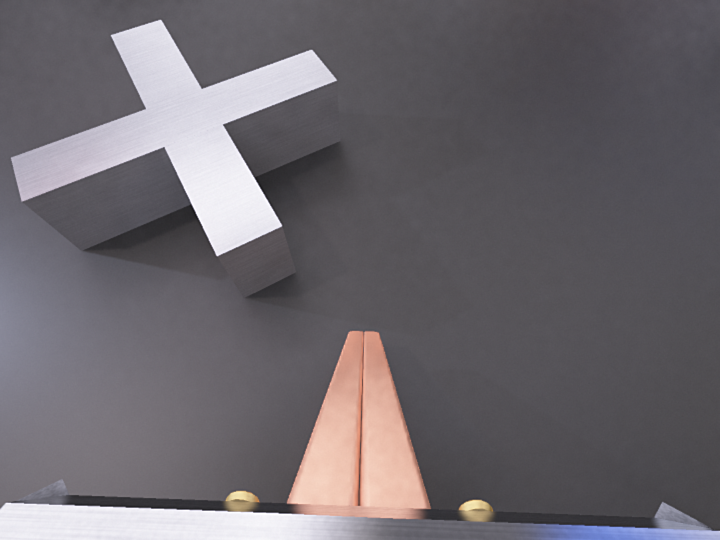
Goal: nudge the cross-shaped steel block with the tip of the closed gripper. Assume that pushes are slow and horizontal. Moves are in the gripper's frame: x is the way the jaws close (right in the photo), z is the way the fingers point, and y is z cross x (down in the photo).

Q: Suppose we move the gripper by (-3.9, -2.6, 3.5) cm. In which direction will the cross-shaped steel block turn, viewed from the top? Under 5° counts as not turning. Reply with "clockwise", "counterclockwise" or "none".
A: none
